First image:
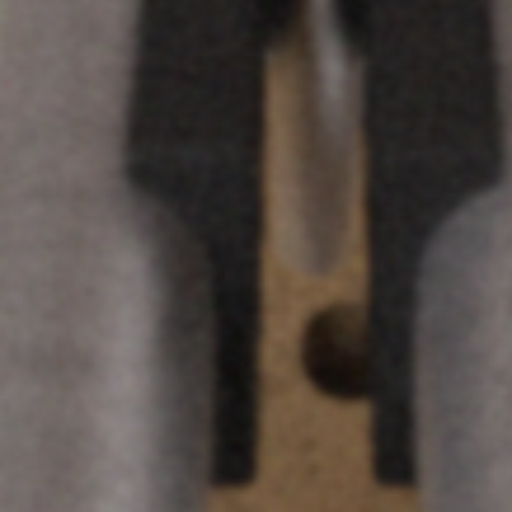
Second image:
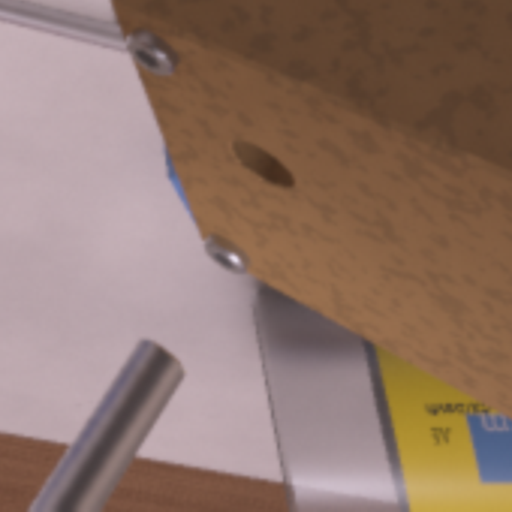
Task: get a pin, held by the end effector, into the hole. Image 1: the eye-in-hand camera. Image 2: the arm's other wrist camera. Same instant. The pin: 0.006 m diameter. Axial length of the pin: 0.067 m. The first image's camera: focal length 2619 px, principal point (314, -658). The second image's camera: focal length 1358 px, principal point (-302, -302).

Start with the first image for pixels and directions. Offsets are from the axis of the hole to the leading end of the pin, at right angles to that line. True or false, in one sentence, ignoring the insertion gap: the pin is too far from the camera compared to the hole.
True, it is too far from the camera.
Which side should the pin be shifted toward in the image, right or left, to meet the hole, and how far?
Right, 3 mm
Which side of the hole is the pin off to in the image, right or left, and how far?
Left, 3 mm
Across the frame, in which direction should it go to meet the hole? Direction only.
right
